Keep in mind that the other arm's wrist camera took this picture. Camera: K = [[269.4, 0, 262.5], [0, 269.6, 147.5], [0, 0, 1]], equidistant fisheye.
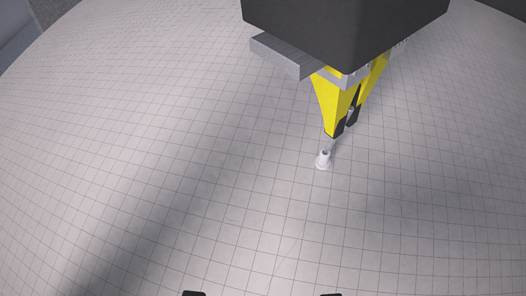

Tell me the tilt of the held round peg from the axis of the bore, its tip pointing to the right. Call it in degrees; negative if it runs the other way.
-8
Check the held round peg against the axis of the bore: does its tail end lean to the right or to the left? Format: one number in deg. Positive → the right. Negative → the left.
8
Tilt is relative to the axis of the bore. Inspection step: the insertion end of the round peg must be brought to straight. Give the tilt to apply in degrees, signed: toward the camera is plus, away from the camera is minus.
4°
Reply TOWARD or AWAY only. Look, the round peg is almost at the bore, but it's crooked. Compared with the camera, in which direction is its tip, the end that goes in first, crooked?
AWAY
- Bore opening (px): (325,152)
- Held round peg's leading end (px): (327,148)
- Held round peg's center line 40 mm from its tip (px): (346,114)
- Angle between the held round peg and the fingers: 12°
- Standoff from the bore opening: 0.9 mm
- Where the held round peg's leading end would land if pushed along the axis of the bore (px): (327,149)
